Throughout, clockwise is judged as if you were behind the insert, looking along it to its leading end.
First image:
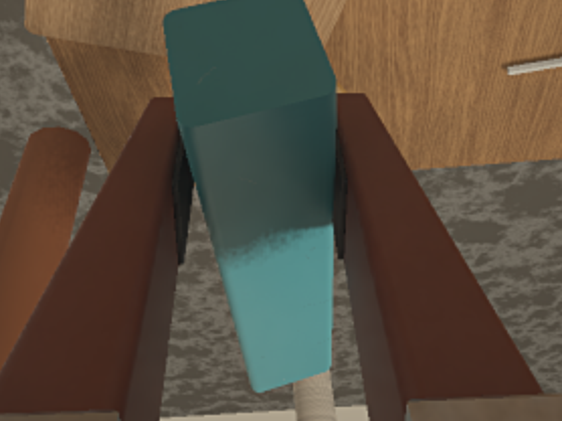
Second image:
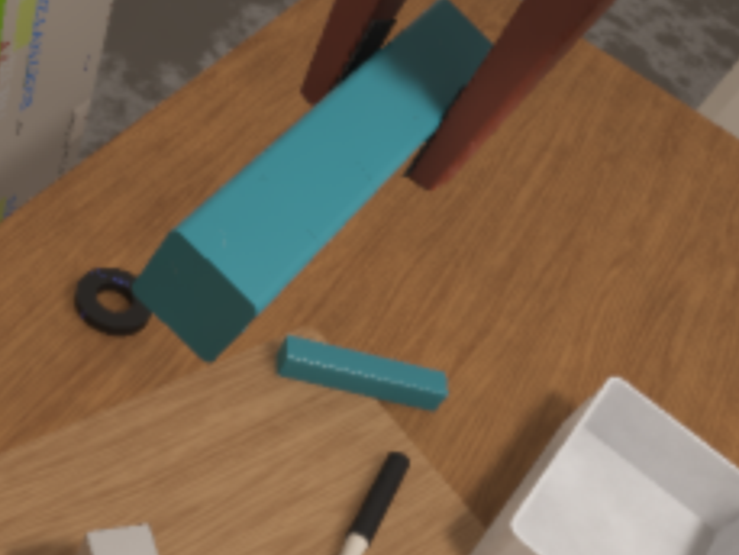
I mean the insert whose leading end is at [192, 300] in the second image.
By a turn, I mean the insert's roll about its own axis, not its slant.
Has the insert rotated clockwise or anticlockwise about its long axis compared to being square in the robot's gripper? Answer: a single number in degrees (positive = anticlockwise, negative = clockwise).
12
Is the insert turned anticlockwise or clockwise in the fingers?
anticlockwise
